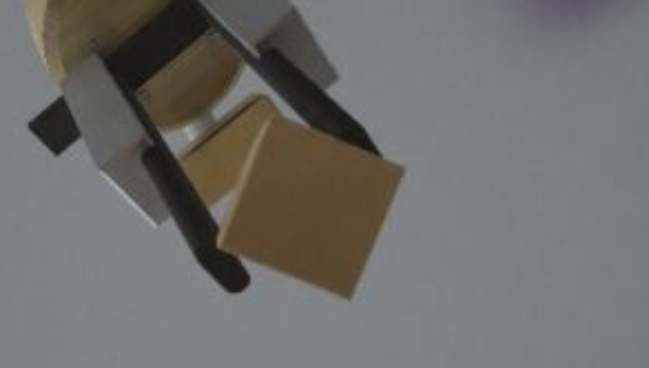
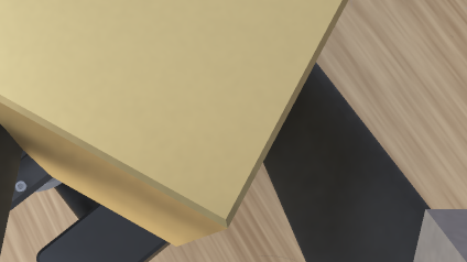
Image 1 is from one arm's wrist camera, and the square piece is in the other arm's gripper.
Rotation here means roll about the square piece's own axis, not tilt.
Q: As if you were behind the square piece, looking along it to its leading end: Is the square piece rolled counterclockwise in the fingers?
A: no
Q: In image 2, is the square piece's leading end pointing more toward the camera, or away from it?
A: away
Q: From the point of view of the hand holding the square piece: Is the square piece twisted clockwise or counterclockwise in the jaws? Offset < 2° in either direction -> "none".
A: clockwise
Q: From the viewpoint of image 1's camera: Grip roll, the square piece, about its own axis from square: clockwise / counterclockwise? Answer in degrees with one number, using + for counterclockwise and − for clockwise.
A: 29
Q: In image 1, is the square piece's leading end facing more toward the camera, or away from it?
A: toward
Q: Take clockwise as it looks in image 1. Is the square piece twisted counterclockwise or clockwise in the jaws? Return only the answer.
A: counterclockwise
